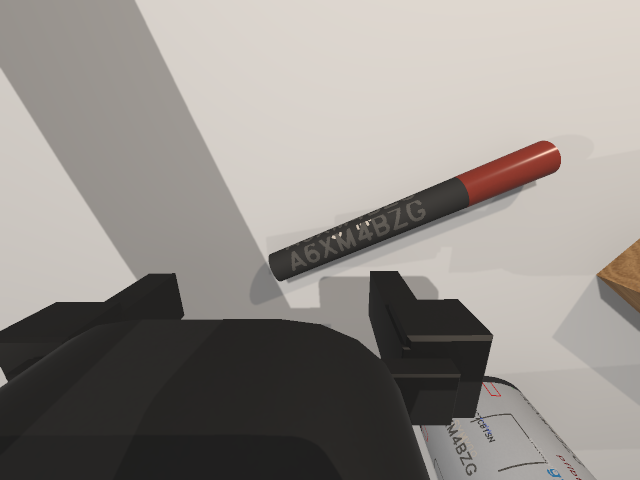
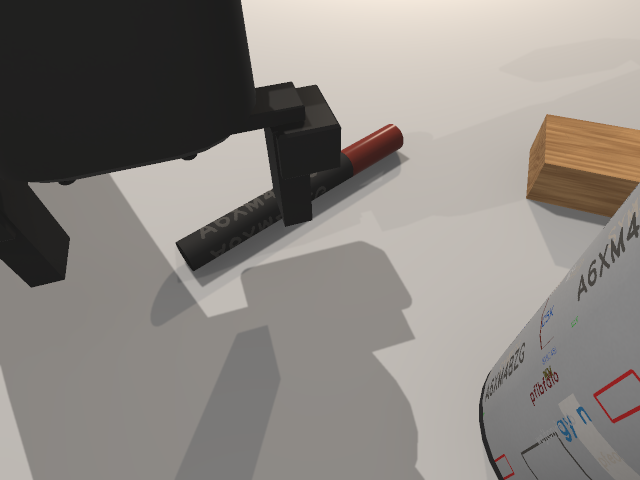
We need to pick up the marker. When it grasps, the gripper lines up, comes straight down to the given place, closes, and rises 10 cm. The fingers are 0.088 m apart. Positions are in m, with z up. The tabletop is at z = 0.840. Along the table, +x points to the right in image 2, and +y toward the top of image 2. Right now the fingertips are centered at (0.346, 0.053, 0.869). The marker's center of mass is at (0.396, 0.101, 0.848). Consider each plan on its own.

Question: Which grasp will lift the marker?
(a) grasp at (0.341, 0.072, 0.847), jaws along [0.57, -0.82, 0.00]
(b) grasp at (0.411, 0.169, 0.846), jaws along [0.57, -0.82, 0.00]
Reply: (a)
